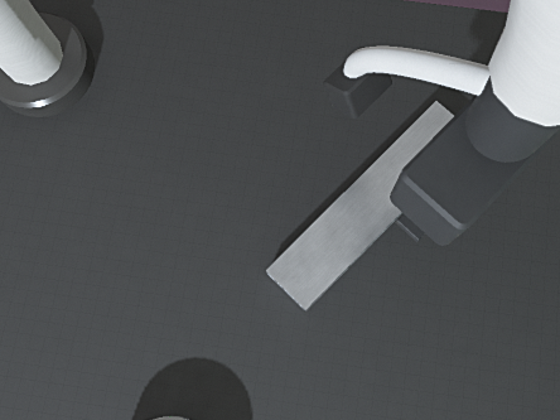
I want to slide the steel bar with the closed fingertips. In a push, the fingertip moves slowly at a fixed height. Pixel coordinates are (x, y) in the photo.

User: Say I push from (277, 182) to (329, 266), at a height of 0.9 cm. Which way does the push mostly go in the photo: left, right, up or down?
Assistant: down

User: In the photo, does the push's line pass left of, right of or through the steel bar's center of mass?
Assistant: Left of it

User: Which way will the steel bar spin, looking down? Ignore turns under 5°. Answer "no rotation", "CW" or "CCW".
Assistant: CCW
